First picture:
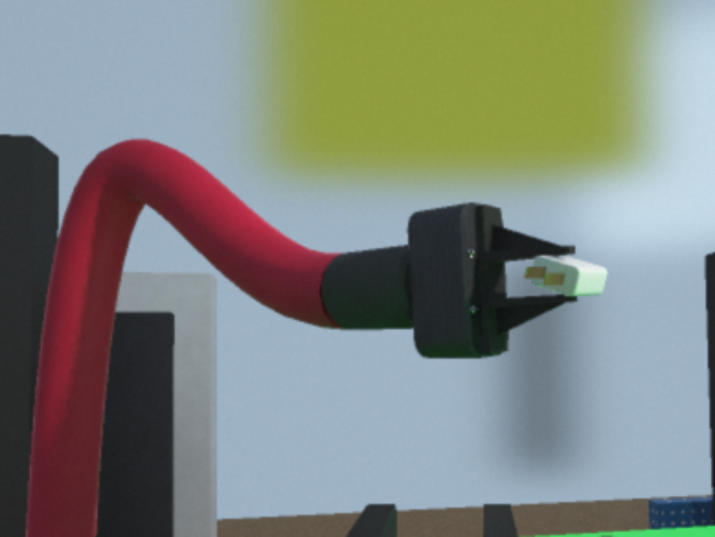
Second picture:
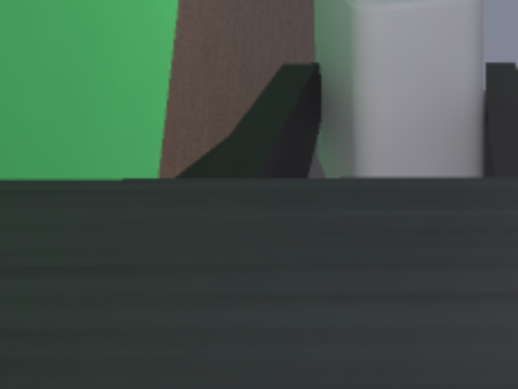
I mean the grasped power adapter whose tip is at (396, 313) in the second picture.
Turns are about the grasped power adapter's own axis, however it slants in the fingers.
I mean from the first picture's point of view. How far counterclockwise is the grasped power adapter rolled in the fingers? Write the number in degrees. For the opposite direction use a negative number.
-19
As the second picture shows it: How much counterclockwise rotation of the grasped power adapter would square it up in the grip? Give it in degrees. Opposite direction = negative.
-19
